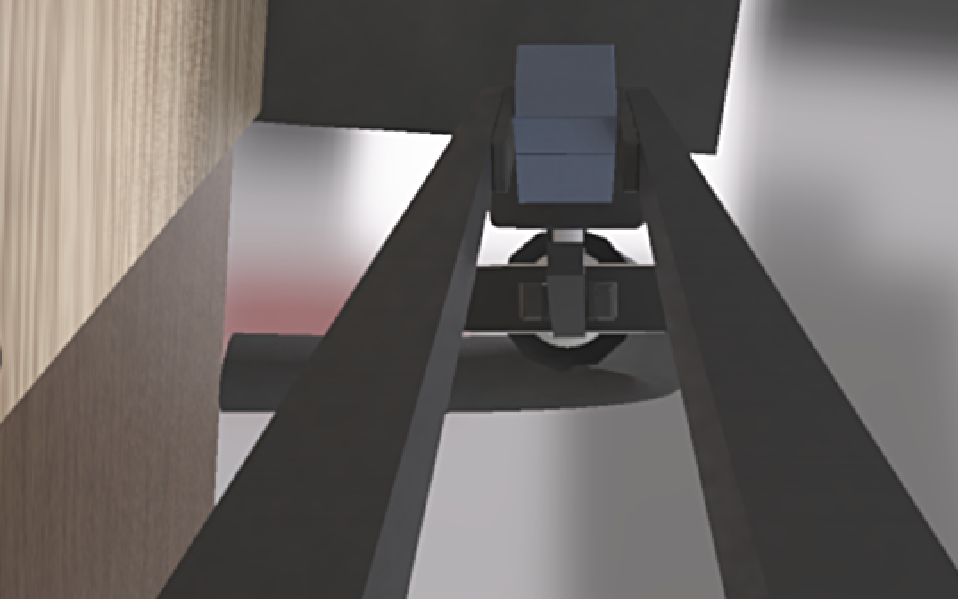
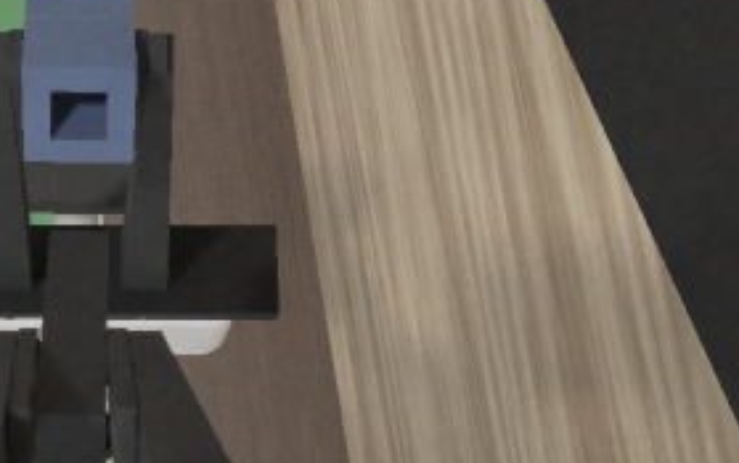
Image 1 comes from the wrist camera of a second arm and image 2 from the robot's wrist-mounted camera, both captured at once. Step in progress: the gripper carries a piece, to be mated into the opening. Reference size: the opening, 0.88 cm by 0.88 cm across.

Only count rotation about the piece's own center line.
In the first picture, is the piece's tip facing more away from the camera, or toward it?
toward
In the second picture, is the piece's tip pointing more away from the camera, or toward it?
away
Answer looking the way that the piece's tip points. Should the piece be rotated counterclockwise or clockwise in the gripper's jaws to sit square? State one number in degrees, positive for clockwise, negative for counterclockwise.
1
